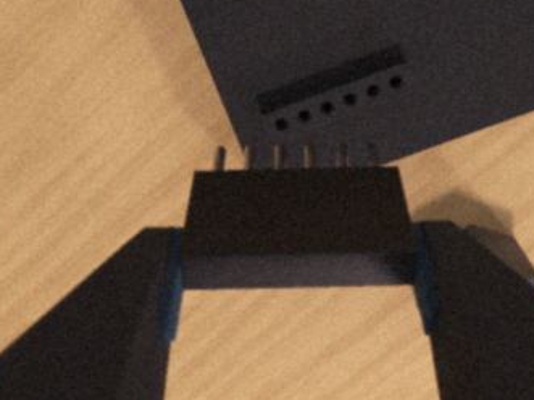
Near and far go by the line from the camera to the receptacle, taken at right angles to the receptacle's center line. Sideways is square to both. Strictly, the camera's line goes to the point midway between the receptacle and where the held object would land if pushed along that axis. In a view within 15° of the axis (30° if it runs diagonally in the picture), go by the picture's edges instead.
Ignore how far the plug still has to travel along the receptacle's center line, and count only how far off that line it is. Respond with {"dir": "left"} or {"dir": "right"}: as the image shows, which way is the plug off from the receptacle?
{"dir": "left"}

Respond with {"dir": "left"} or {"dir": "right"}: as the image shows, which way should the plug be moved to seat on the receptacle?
{"dir": "right"}

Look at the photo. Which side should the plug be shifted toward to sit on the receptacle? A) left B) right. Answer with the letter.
B

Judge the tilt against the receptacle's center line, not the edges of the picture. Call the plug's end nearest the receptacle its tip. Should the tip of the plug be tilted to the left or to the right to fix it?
The tip should be tilted to the left.

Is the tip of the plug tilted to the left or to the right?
The tip is tilted to the right.

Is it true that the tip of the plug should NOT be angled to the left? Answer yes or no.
no

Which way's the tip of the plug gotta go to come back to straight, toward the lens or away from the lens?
Away

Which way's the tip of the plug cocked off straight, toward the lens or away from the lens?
Toward

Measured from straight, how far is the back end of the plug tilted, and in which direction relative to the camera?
3°, away from the camera

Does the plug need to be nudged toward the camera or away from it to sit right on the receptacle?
Away from it

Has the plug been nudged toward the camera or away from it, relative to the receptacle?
Toward it

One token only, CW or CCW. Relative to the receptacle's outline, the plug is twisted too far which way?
CW

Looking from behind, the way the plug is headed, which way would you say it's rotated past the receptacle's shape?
Clockwise.
